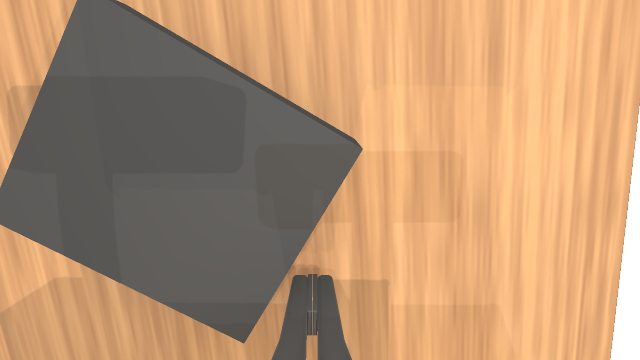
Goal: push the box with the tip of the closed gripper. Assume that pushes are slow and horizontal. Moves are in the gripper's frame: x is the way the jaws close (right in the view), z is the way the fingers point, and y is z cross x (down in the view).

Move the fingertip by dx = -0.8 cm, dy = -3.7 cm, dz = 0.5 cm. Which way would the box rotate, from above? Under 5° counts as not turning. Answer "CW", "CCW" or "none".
CCW
